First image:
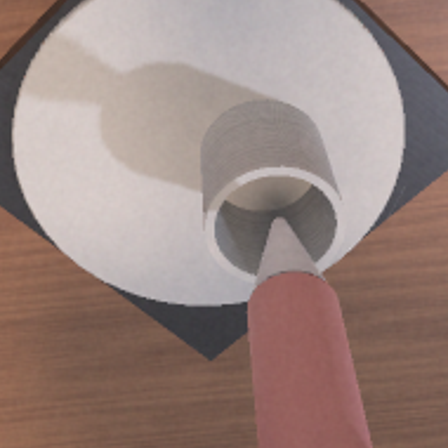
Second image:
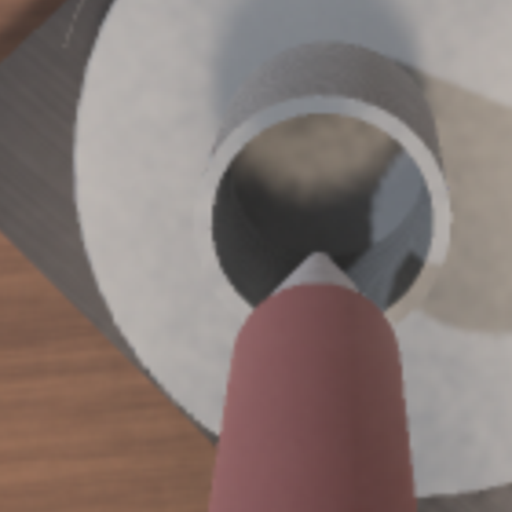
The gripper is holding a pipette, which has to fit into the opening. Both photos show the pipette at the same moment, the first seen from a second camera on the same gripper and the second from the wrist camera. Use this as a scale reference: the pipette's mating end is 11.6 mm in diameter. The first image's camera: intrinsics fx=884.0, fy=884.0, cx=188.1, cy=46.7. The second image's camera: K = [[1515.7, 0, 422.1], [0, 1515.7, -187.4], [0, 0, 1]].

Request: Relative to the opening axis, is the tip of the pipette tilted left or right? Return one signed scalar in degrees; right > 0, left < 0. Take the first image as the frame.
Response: 1
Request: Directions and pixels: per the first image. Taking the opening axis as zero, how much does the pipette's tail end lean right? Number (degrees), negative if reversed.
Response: -1
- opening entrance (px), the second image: [322, 222]
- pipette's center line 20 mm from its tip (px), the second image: [316, 365]
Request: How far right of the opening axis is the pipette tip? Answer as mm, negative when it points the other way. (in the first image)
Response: 0.7
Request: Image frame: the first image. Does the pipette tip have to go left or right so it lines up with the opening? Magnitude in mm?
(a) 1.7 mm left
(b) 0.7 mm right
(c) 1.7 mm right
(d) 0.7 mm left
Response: d
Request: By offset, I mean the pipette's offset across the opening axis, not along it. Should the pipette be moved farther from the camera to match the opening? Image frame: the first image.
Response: Yes
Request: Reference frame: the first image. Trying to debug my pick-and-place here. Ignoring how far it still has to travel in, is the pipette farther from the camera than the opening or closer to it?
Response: Closer
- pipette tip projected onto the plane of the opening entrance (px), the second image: [319, 253]
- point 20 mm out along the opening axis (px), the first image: [291, 313]
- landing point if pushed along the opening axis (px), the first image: [277, 213]
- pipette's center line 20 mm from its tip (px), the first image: [293, 310]
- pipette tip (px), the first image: [279, 223]
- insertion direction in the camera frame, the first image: [-0.02, -0.40, 0.91]
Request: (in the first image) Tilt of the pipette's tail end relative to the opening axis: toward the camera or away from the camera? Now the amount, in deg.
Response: toward, 1 degree
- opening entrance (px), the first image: [275, 227]
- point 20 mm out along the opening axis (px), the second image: [315, 310]
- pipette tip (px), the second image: [318, 265]
